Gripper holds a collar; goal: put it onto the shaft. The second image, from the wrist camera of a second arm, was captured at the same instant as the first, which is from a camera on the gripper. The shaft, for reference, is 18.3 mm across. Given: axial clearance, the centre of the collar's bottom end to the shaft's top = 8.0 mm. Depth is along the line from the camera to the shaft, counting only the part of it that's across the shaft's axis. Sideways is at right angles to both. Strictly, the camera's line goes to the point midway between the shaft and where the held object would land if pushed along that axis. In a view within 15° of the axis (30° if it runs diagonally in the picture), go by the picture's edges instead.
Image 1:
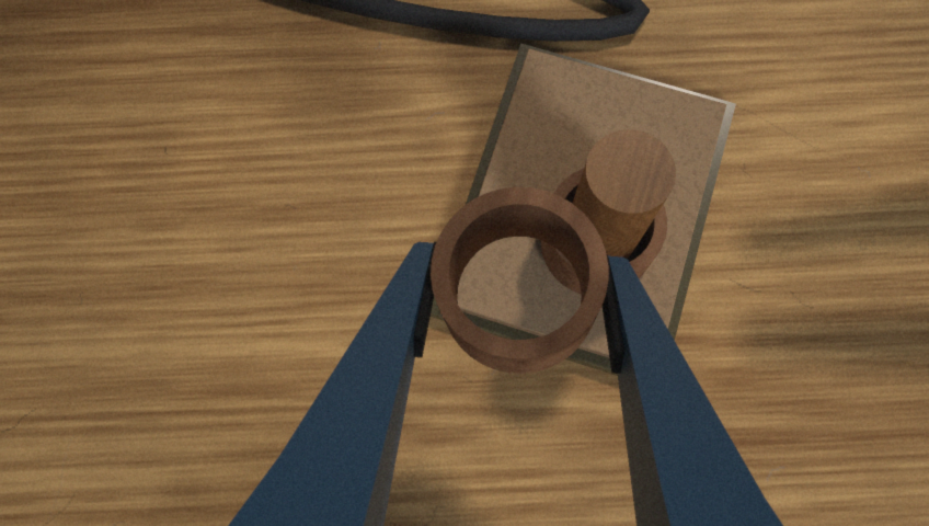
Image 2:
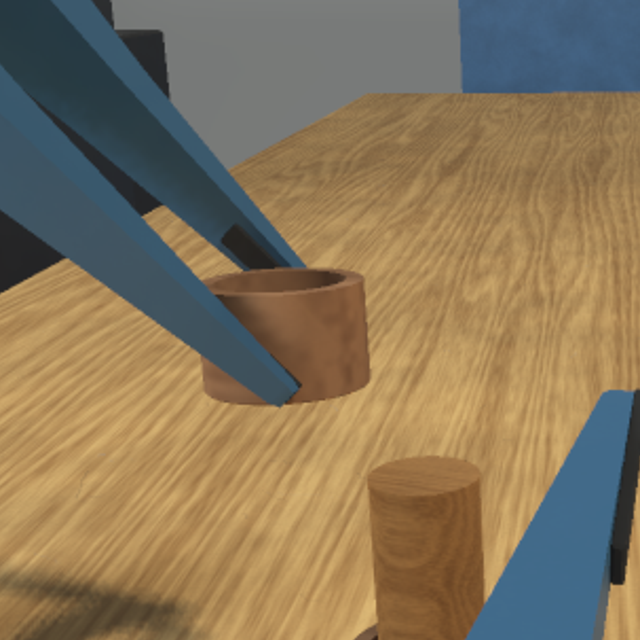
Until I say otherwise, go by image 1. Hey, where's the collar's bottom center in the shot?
(518,295)

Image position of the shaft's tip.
(630,170)

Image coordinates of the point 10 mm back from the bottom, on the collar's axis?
(518,282)

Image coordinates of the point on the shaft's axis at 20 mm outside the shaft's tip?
(651,128)

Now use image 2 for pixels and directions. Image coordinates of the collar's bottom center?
(288,384)

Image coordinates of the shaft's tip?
(424,475)

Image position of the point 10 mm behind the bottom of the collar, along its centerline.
(284,330)

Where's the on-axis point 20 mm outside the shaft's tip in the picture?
(417,357)

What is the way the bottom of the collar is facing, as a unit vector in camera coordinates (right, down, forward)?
[0.01, 0.96, 0.27]

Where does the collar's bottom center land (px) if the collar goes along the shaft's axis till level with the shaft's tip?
(292,427)

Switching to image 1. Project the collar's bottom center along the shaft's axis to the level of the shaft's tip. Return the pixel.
(516,305)

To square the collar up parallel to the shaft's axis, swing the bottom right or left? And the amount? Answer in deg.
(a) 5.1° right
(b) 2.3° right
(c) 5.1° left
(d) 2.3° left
d

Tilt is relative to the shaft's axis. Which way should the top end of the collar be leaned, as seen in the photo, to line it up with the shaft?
Right

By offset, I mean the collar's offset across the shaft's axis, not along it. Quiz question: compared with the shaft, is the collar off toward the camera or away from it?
Toward it

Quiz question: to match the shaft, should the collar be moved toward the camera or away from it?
Away from it

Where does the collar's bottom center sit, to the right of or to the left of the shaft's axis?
left

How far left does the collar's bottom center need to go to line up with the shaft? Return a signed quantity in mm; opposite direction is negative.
-11.5
